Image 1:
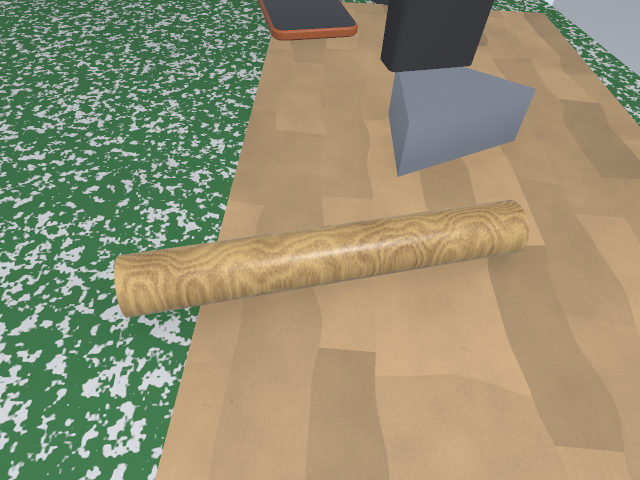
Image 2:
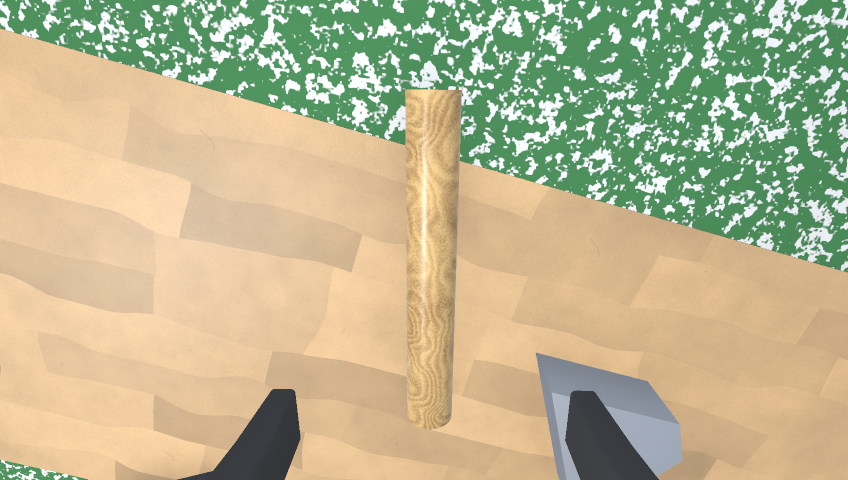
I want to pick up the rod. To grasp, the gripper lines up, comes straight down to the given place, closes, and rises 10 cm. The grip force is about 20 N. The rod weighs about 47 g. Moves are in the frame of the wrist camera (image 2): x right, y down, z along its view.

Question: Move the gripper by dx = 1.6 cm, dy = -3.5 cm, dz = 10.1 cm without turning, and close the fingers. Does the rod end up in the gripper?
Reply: Yes

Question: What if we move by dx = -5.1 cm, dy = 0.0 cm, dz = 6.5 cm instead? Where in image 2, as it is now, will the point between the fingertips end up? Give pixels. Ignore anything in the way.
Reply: [307, 355]

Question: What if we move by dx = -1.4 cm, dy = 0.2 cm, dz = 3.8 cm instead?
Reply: [390, 381]
